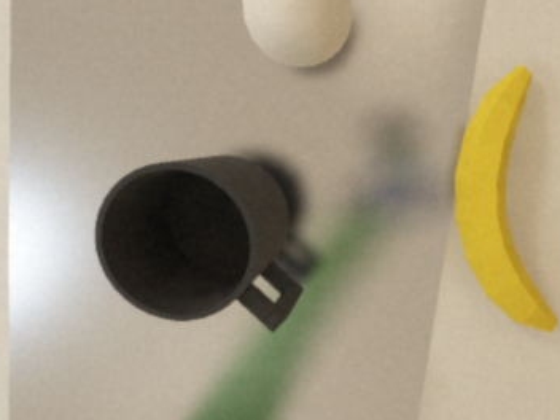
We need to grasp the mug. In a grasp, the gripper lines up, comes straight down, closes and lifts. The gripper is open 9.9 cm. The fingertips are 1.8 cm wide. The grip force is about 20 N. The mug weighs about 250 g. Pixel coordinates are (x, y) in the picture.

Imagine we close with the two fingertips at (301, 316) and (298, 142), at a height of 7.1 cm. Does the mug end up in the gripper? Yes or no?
No
